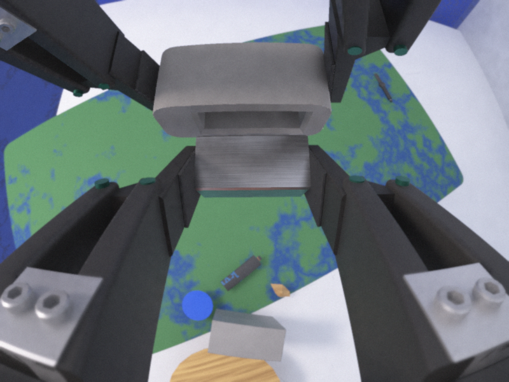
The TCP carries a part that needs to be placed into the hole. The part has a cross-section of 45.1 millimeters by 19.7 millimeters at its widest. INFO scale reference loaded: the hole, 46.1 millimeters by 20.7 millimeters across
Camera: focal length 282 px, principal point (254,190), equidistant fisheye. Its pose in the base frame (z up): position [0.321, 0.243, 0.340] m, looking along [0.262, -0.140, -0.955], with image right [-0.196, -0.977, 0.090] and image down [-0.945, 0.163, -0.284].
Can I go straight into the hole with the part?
Yes. It's lined up and straight, so push it straight in.
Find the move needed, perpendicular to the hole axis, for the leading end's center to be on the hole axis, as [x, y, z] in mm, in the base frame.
[0.0, 0.0, 0.0]
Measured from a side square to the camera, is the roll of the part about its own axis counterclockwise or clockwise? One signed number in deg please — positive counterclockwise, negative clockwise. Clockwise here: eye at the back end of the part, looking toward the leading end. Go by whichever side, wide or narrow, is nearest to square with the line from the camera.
0
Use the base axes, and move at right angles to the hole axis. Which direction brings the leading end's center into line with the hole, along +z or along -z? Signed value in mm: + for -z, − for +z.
0.0
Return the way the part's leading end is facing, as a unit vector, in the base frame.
[0.98, -0.18, 0.11]
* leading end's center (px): (252,142)
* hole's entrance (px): (251,123)
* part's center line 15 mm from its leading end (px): (252,176)
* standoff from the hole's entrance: 9.0 mm
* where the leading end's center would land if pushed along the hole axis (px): (251,123)
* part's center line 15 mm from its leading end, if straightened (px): (252,176)
